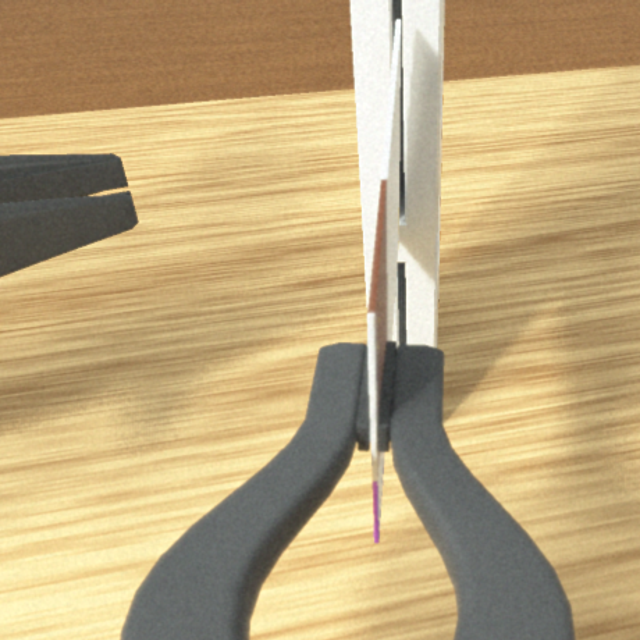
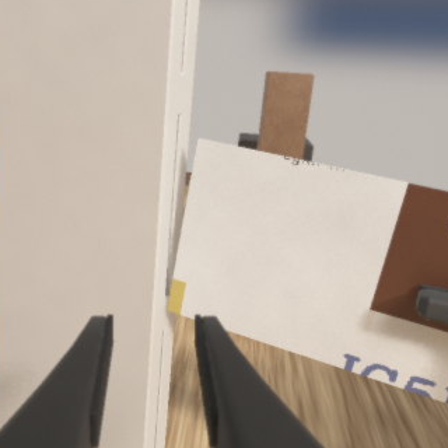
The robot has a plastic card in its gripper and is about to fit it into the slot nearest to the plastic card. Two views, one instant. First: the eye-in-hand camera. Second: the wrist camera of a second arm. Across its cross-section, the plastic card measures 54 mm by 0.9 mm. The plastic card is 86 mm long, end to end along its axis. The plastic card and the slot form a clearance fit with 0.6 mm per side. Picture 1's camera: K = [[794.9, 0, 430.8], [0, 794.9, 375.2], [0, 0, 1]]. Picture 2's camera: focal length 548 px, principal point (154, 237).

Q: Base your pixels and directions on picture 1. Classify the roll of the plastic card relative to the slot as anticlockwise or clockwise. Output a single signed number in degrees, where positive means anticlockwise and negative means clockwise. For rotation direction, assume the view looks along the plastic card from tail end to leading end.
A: -2
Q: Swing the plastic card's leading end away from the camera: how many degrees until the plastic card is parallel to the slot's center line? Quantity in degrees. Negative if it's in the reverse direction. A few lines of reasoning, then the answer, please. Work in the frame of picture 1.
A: If it were straight, the plastic card would be seen about 26° from end-on
It's seen about 31° from end-on
Its tail end leans 31 - 26 = 5° further from the camera, so its leading end points nearer to the camera
Answer: 5
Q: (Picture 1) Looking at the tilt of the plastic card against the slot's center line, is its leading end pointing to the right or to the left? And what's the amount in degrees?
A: left, 2 degrees
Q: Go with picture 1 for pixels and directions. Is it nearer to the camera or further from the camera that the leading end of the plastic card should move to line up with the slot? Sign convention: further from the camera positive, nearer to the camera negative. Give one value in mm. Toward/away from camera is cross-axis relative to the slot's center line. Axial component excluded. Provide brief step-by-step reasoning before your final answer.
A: Picture 1: leading end at (397, 141), slot at (398, 114)
Picture 2: leading end at (181, 228), slot at (173, 210)
Let g be the gap along the axis, d the offset away from picture 1's camera, and s the offset to the right in picture 1
s ≈ 0.6 mm
In picture 1 it looks 5.7 mm out along the axis: 0.41 g + 0.91 d = 5.7
In picture 2 it looks 3.4 mm out along the axis: 0.94 g + 0.05 d + 0.35 s = 3.4
Solving: g = 3.1 mm, d = 4.9 mm
Answer: -4.9
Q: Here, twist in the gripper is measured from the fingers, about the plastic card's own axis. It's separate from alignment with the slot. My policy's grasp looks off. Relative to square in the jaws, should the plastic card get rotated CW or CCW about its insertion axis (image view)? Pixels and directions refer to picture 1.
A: CCW
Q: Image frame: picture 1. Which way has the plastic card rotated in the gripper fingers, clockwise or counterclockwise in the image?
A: Clockwise
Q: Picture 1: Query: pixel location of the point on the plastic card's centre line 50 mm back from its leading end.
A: (386, 289)
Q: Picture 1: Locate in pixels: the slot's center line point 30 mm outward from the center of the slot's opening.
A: (389, 179)
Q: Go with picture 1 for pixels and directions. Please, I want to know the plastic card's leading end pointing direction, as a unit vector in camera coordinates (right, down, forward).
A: [0.01, -0.73, 0.68]
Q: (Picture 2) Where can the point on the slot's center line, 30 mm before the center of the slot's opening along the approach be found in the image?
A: (272, 227)
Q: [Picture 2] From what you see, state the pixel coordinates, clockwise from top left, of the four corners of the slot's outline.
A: (178, 117), (181, 116), (168, 294), (165, 296)
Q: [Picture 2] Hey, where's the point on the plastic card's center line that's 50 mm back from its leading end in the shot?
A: (354, 275)
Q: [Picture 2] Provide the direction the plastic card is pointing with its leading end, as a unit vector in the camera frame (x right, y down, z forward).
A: [-0.91, -0.26, 0.33]
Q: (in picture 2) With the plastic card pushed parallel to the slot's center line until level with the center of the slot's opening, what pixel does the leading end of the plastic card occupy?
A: (171, 226)
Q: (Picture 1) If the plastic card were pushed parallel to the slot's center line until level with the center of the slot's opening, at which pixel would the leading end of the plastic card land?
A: (398, 135)
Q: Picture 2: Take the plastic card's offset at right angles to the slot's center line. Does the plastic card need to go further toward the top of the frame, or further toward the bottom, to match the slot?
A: Further toward the top
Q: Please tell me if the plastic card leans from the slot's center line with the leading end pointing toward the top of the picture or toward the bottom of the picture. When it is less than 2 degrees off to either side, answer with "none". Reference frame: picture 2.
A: up
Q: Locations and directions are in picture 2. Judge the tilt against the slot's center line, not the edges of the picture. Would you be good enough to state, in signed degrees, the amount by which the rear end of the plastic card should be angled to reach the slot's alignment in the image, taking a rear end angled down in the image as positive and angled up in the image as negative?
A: -5°
